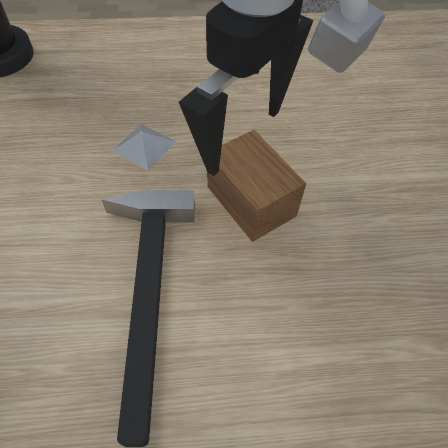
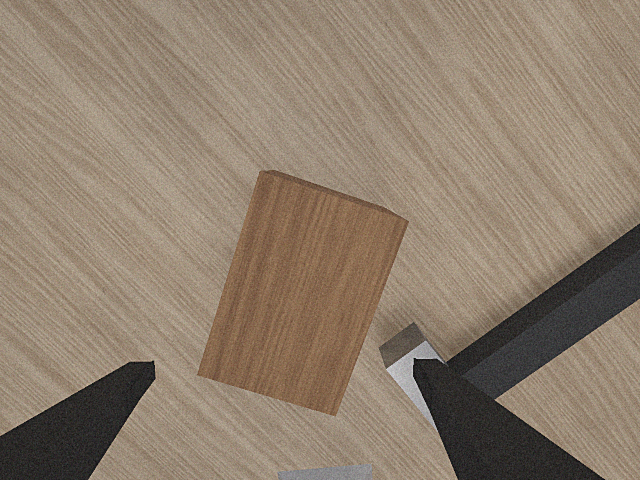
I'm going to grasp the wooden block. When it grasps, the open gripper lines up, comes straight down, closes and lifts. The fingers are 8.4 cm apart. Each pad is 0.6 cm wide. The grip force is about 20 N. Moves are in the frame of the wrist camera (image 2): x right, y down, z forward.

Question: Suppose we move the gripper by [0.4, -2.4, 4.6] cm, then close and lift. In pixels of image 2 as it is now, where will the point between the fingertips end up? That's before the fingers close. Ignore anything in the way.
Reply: [302, 279]

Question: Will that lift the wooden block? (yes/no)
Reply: yes
